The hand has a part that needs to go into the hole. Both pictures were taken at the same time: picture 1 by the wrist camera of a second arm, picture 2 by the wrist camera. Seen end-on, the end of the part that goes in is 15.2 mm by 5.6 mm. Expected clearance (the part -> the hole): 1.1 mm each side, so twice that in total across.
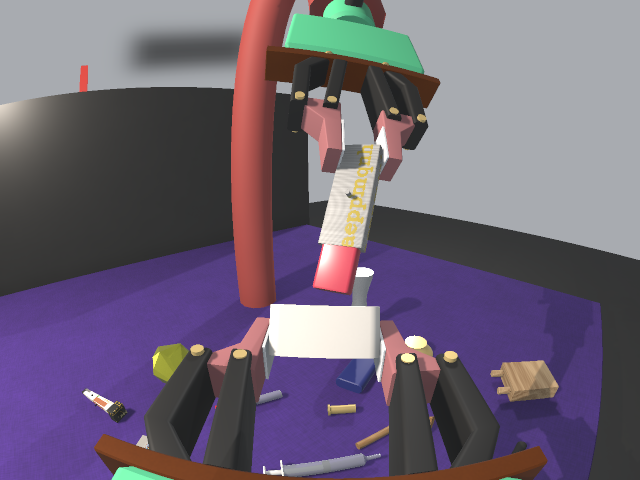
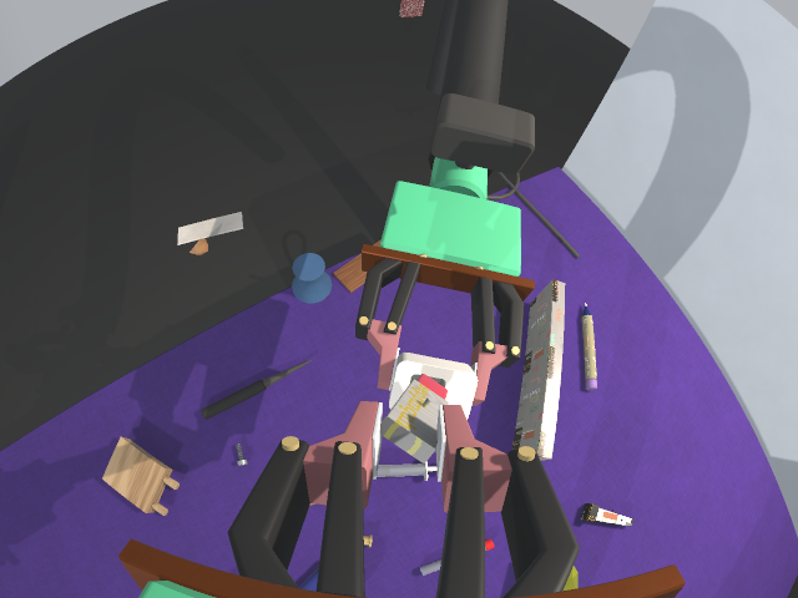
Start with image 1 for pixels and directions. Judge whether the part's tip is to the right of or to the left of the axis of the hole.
Left
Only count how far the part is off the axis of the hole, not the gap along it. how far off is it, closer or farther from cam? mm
closer, 1.4 mm
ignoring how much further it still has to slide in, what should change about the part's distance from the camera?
make it farther
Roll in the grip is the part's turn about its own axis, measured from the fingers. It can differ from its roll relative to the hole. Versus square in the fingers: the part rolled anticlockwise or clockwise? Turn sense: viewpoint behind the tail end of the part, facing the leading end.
Clockwise
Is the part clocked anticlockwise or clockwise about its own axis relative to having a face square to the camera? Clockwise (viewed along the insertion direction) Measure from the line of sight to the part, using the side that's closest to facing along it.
Clockwise
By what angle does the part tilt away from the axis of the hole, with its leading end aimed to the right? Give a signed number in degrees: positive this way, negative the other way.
-11.7
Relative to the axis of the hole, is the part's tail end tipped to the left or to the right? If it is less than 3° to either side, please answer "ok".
Right
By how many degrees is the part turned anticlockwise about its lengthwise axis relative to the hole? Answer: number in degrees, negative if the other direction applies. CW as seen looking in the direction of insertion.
-21.5
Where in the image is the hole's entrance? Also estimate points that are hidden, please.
(335,307)
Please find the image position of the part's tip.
(331,291)
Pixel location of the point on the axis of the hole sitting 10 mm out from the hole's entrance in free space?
(335,281)
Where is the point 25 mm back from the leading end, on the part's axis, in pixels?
(345,230)
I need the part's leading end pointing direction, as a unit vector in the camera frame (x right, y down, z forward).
[-0.23, 0.94, -0.26]
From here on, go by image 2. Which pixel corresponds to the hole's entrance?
(427,384)
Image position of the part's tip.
(432,385)
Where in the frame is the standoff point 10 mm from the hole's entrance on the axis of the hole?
(429,390)
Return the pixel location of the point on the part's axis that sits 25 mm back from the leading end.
(424,401)
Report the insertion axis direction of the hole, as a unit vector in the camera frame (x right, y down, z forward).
[0.01, -0.08, 1.00]
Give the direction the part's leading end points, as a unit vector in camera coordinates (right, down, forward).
[0.21, -0.03, 0.98]
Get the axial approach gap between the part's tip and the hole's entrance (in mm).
6.0
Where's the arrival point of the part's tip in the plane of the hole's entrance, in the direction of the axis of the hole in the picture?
(431,382)
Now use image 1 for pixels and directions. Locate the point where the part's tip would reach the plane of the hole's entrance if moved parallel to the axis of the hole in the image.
(331,307)
